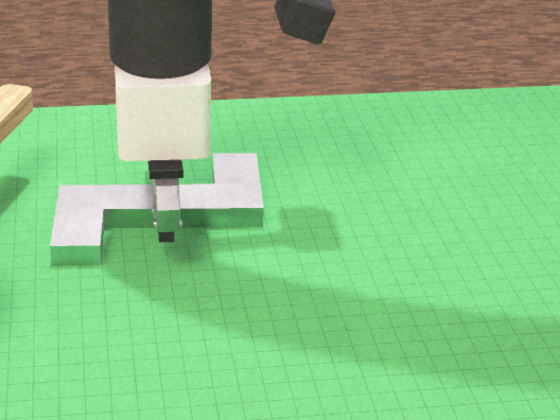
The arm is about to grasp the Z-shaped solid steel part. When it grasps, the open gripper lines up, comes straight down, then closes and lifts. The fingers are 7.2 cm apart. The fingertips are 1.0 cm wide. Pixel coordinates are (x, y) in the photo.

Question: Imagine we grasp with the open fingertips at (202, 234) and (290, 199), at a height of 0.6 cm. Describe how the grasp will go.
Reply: It slips out as the fingers close.
